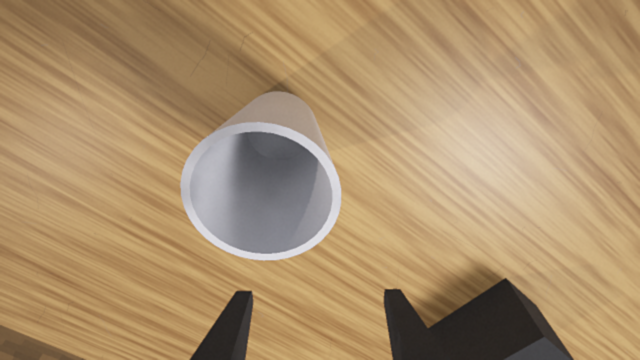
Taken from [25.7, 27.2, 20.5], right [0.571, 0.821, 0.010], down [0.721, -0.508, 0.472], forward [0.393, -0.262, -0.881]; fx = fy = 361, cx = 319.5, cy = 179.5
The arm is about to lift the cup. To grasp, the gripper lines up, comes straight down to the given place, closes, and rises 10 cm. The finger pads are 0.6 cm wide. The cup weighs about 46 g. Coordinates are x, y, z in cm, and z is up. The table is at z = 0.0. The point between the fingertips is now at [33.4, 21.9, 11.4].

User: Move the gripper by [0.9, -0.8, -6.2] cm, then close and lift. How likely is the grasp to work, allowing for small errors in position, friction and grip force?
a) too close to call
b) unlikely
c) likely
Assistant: b

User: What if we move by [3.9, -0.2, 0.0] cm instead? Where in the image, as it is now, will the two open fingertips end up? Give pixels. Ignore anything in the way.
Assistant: [314, 357] and [430, 356]

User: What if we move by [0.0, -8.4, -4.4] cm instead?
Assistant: [139, 300] and [227, 299]

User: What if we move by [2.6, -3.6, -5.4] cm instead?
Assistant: [247, 276] and [332, 275]
